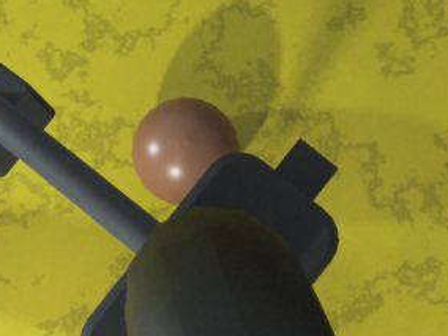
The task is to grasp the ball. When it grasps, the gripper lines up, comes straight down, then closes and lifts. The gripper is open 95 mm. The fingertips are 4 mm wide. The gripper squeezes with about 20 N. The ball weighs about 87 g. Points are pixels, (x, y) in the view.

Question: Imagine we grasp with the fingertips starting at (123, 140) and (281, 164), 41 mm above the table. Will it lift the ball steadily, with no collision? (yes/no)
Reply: yes
